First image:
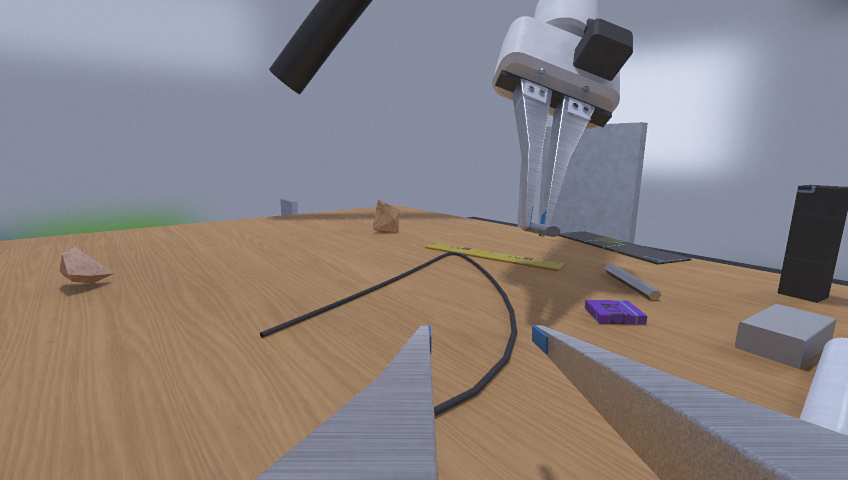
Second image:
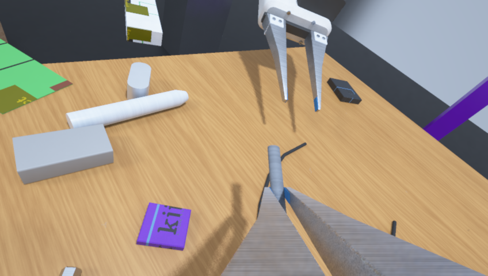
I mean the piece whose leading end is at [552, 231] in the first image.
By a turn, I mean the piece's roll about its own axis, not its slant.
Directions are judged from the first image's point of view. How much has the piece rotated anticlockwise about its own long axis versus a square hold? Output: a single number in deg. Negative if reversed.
17

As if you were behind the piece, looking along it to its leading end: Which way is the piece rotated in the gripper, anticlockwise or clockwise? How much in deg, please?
17° clockwise

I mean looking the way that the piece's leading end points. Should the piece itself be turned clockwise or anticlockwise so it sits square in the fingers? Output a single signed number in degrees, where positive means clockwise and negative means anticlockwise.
-17

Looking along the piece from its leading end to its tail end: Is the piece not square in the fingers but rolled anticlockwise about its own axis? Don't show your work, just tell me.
yes
